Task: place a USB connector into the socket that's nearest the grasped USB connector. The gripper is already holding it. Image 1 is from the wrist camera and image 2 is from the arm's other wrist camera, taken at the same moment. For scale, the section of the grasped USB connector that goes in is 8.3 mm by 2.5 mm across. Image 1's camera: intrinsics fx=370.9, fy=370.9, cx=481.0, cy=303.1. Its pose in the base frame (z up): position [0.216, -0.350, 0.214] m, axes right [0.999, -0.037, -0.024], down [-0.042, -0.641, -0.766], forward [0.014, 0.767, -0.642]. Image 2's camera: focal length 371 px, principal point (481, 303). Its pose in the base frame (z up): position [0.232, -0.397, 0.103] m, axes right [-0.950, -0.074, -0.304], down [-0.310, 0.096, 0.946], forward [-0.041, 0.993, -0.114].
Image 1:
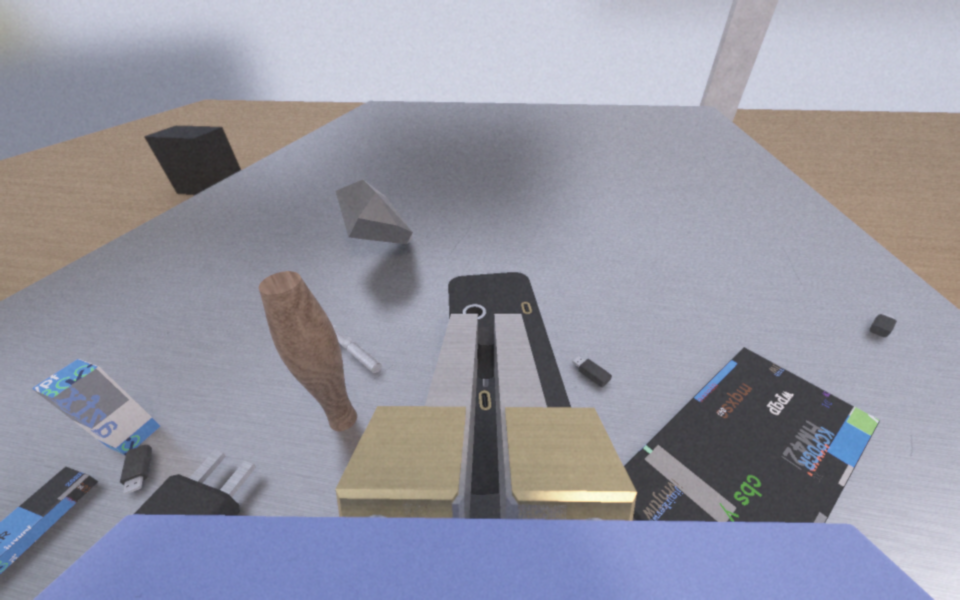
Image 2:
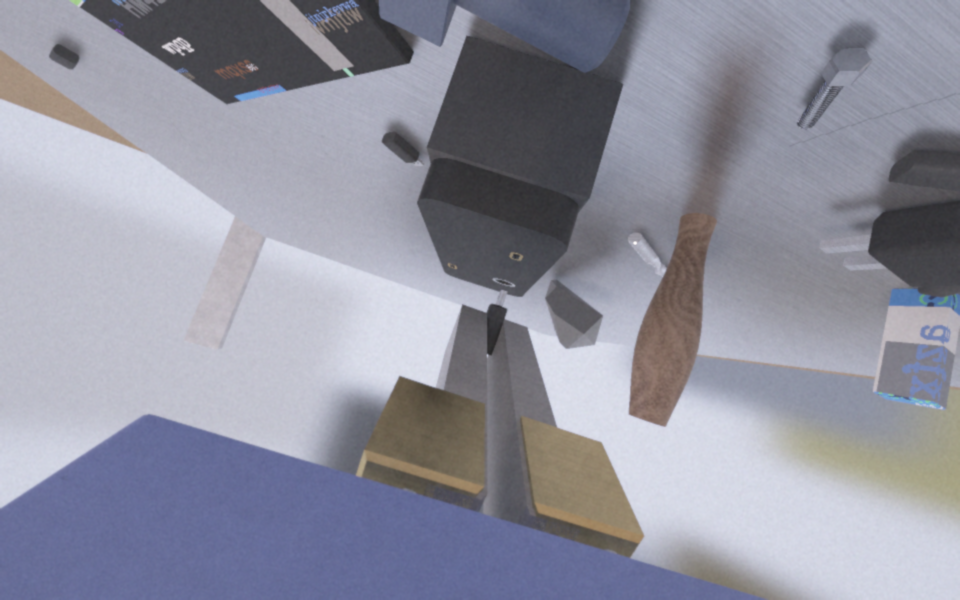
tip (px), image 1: (485, 380)
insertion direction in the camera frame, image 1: [0.02, 0.77, 0.64]
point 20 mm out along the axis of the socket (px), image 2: (502, 300)
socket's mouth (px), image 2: (516, 256)
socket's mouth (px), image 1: (484, 400)
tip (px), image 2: (503, 290)
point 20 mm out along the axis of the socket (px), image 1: (484, 373)

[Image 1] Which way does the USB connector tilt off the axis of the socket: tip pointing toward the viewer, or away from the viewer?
toward

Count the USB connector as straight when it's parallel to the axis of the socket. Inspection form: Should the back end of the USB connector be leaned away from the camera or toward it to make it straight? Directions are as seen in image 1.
The back end should be leaned 2.6° toward the camera.
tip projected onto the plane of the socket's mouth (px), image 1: (486, 401)

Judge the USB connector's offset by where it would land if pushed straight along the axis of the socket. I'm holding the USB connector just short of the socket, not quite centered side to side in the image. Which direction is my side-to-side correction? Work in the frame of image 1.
Leftward.
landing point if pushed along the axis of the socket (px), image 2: (514, 255)

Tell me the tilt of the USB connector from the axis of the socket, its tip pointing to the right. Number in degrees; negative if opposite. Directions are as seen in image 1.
-1.2

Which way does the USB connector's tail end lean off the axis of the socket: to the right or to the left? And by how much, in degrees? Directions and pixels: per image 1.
1.2° right

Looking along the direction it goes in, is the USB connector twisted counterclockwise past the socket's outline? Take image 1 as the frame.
No.

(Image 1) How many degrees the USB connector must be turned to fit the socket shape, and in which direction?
6.1° counterclockwise
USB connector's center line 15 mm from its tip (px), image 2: (492, 324)
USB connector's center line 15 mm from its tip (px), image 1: (485, 357)

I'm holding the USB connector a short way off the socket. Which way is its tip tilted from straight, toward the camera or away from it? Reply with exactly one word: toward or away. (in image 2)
toward

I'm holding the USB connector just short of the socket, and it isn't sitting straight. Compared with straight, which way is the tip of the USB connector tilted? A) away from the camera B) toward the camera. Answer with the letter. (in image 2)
B
